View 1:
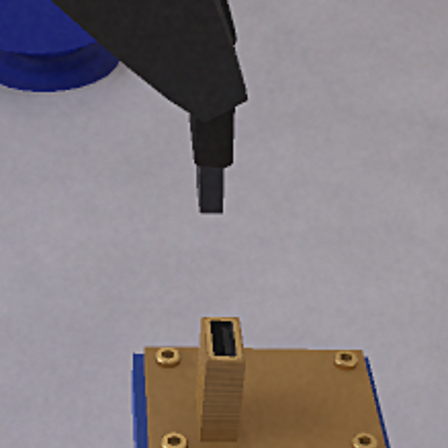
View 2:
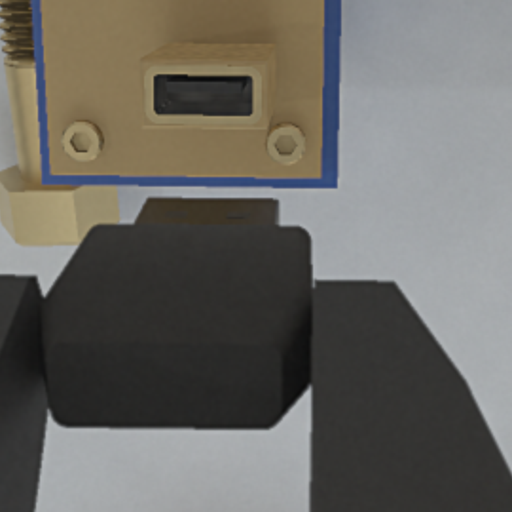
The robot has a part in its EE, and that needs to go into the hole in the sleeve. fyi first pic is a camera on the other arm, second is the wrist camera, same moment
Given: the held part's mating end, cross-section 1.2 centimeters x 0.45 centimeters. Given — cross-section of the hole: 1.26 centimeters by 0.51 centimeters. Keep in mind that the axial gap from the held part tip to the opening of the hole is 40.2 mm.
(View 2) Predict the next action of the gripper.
Swing the part's rear end 2.3° up in the image, pivoting on its tip. Shift the part 5.2 mm left and 5.9 mm up in the image. Then guide it straight in.
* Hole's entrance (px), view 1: x=223, y=338
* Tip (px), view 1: x=209, y=196
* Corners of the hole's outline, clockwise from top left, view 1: x=209, y=320, x=232, y=321, x=237, y=356, x=213, y=356
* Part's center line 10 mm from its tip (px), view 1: x=210, y=152
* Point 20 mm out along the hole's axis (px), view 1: x=229, y=265
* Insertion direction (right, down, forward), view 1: [-0.18, 0.71, 0.68]
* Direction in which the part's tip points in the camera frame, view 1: [-0.15, 0.69, 0.70]
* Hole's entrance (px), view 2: x=203, y=95
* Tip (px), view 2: x=213, y=221
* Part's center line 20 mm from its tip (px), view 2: x=189, y=301
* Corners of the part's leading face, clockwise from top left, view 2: x=146, y=196, x=279, y=197, x=279, y=245, x=148, y=244
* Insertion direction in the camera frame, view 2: [0.02, -0.27, 0.96]
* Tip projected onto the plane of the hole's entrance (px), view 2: x=245, y=141
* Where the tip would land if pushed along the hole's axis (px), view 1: x=198, y=353
